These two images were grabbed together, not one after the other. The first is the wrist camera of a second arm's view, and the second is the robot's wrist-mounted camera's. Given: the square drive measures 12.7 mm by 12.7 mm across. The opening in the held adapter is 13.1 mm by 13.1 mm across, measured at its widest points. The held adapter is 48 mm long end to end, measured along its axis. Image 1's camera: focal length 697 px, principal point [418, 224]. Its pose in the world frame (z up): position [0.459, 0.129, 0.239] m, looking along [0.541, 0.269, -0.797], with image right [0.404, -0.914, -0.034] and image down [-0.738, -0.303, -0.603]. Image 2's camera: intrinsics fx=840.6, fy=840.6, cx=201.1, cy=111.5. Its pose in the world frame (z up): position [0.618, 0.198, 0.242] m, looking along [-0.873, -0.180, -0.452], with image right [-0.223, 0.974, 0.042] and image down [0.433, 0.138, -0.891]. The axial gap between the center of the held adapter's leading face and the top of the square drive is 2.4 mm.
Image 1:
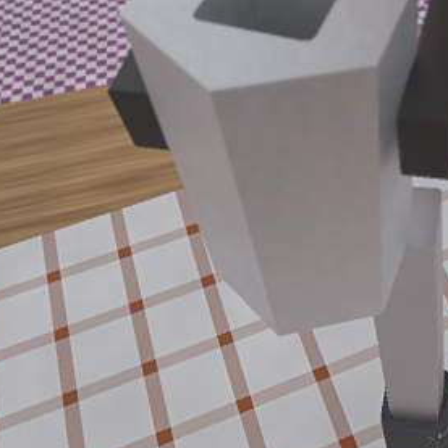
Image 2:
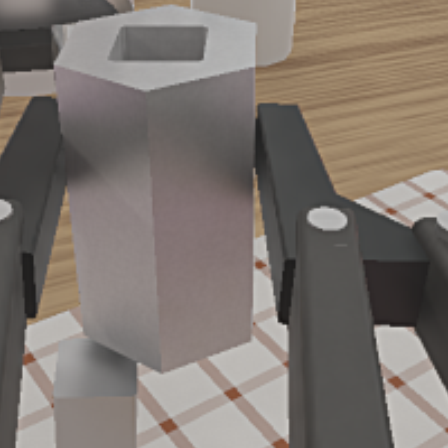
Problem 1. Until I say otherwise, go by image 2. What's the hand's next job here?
Tilt the held adapter's upper end 4° right, pivoting on its bottom. Twist it 8° counterclockwise, as seen from its upper end. Shift the held adapter 12.1 mm left and 11.0 mm toward the camera. Then push it straight on.
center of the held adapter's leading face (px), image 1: [315, 253]
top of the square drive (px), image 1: [401, 214]
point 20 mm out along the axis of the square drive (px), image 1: [394, 131]
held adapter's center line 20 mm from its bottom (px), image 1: [302, 170]
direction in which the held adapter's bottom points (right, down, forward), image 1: [-0.03, 0.60, 0.80]
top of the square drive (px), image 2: [96, 366]
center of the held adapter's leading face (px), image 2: [172, 307]
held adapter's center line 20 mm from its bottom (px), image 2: [167, 207]
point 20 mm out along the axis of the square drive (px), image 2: [94, 263]
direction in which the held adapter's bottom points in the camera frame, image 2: [0.02, 0.89, 0.46]
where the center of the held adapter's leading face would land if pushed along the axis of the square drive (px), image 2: [172, 318]
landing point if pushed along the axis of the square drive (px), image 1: [317, 261]
